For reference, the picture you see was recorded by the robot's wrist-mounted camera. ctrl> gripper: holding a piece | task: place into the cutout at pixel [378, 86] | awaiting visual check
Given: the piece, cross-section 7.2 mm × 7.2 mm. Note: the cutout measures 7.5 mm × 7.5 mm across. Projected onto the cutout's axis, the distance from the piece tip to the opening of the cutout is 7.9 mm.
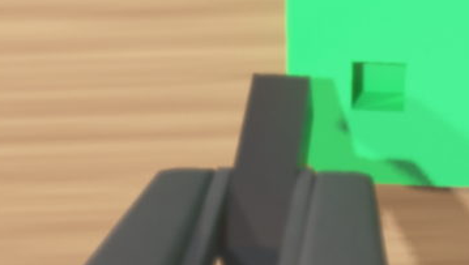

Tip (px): (284, 94)
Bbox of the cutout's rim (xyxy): [350, 60, 406, 112]
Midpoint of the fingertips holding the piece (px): (267, 183)
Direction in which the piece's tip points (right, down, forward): [0.00, -0.71, 0.70]
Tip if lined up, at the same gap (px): (376, 113)
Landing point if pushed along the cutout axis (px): (291, 68)
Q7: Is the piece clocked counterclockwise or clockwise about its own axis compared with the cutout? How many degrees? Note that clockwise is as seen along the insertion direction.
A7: Counterclockwise, 1.3°
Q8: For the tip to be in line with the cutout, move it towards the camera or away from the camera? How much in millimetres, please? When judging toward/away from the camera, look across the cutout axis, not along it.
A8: Away, 0.6 mm
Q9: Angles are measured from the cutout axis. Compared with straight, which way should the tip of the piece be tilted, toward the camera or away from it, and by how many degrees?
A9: Away from the camera, 17.6°
